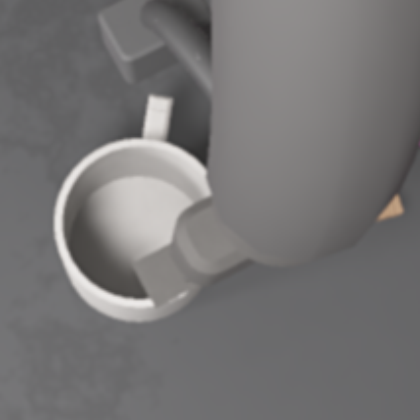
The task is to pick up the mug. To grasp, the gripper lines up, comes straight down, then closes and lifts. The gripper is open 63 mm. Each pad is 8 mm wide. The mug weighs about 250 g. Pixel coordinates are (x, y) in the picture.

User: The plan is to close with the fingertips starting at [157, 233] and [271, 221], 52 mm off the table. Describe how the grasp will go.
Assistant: It's held firmly, and lifts cleanly.
